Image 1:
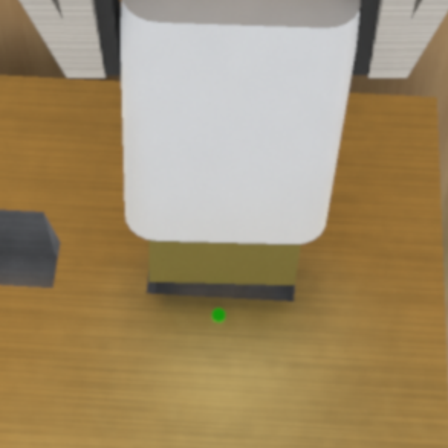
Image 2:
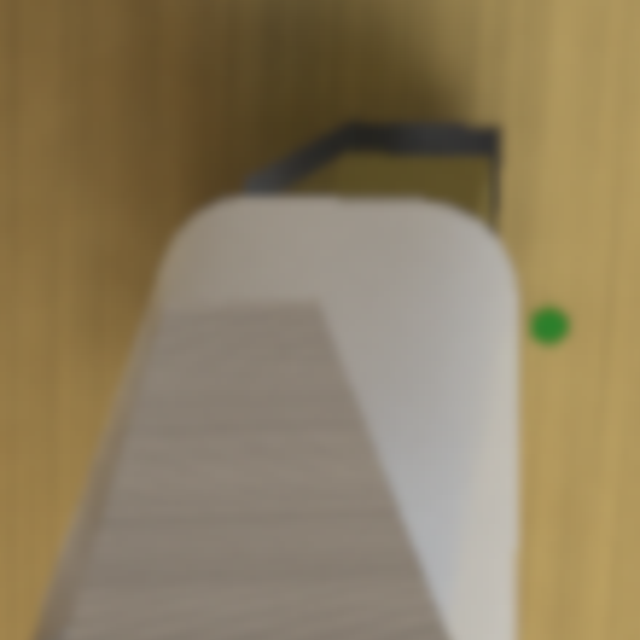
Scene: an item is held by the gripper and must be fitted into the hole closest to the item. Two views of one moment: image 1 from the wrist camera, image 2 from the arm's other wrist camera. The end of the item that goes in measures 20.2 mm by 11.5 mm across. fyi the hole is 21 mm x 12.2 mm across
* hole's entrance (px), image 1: [223, 258]
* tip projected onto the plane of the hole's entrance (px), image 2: [370, 321]
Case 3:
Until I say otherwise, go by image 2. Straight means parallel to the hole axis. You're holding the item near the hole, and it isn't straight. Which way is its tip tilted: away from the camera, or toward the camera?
away
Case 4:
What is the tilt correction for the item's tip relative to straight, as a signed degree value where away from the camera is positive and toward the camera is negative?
-3°
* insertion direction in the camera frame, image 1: [0.00, 0.57, 0.82]
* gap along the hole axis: 3.0 mm
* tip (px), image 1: [222, 250]
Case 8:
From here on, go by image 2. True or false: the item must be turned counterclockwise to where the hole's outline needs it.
False
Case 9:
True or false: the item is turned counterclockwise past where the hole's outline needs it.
True
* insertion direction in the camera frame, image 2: [-0.03, -0.54, 0.84]
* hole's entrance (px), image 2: [366, 319]
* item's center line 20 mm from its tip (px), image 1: [228, 161]
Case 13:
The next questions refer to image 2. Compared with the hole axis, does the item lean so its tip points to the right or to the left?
right
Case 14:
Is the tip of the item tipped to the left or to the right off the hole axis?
right
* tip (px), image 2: [372, 349]
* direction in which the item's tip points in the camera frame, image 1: [-0.05, 0.68, 0.73]
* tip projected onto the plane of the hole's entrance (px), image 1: [222, 260]
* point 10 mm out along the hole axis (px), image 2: [372, 416]
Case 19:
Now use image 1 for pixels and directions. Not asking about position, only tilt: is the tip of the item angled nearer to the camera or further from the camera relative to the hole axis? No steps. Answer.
nearer
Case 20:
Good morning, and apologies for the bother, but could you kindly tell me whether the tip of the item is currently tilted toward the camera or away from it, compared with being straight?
Toward
